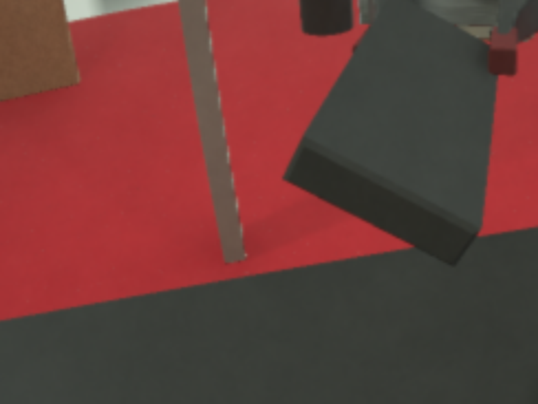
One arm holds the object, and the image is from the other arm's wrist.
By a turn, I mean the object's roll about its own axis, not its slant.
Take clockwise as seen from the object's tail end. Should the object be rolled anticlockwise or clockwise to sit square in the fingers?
clockwise
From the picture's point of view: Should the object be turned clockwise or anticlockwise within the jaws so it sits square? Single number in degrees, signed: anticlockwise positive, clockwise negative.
29
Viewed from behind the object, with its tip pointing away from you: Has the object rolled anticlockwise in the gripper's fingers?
yes
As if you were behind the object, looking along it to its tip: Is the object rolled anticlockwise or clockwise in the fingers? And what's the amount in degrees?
29° anticlockwise
